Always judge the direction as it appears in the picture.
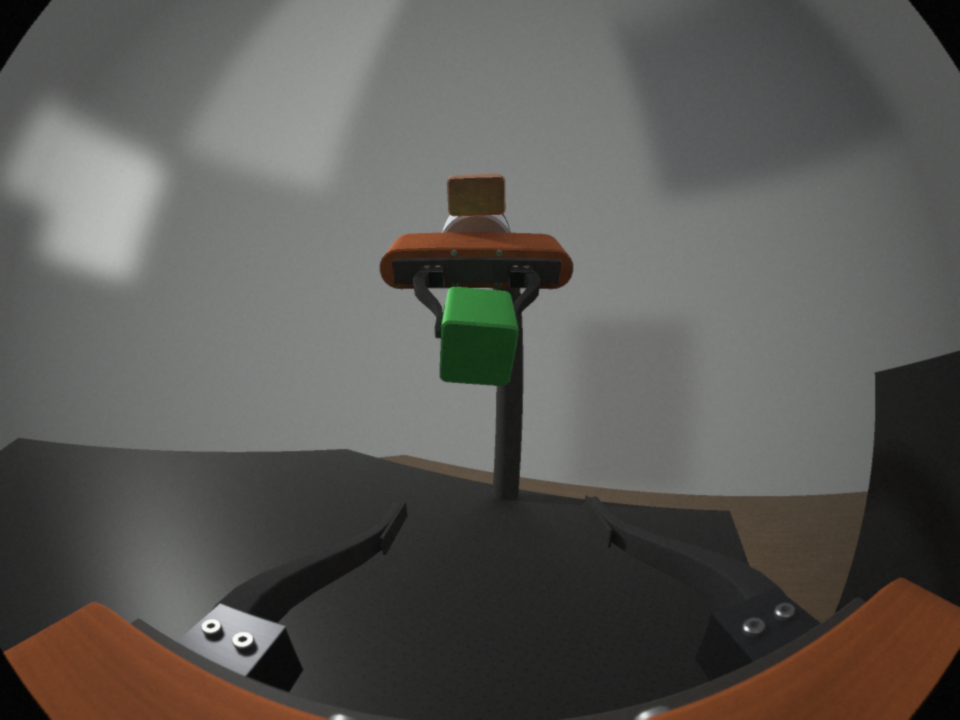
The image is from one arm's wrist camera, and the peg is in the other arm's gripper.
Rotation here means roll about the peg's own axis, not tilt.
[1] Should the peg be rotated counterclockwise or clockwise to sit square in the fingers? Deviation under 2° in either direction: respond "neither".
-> Counterclockwise
